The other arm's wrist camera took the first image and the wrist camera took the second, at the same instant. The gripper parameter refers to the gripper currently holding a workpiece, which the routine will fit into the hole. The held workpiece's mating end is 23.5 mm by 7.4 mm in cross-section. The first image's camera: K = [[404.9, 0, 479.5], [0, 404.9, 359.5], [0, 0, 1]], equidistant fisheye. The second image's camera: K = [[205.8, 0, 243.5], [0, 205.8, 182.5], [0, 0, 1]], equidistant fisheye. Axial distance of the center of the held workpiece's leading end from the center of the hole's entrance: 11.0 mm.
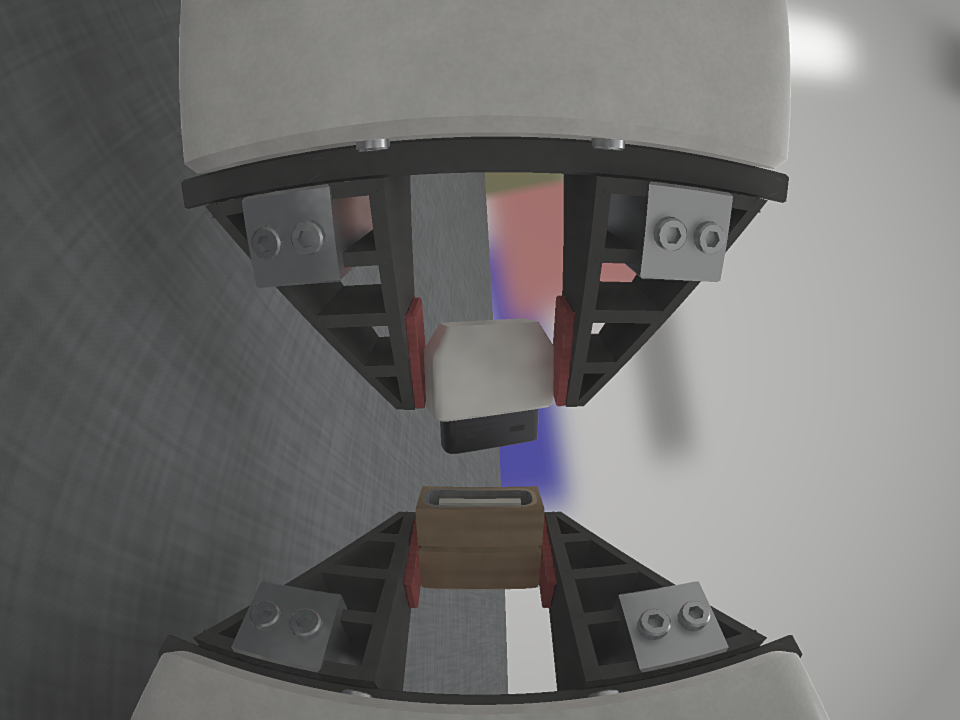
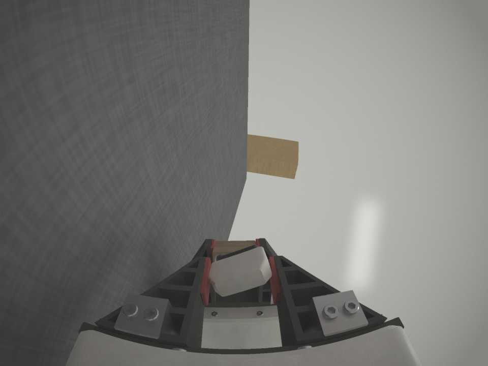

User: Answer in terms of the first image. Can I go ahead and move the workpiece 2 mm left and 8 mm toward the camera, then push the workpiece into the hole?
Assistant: No. Swing the workpiece's tail end 4 degrees away from the camera, pivoting on its leading end. Twist it 20 degrees clockwise, as seen from its tail end. Then make that move, and push it straight in.
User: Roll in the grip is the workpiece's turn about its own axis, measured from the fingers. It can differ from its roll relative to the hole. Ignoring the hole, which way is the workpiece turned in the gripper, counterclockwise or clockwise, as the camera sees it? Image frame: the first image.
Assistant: It's turned counterclockwise in the gripper.
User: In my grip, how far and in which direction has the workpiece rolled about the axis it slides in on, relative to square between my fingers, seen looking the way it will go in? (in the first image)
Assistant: 20° counterclockwise
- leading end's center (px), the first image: [490, 442]
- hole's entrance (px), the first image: [479, 497]
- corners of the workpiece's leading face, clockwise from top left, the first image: [438, 443], [527, 430], [541, 440], [447, 455]
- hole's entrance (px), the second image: [235, 260]
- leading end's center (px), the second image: [239, 255]
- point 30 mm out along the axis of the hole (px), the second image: [235, 284]
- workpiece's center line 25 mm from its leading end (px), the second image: [240, 279]
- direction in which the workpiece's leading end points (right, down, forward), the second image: [-0.03, -0.10, 0.99]
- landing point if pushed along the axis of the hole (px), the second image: [239, 249]
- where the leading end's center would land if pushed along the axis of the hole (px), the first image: [490, 484]
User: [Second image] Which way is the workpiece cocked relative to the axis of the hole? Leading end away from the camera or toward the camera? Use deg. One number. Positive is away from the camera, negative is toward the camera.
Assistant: -4
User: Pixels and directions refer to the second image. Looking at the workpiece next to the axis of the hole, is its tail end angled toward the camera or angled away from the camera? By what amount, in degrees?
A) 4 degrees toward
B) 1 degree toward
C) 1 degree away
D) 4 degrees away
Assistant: D
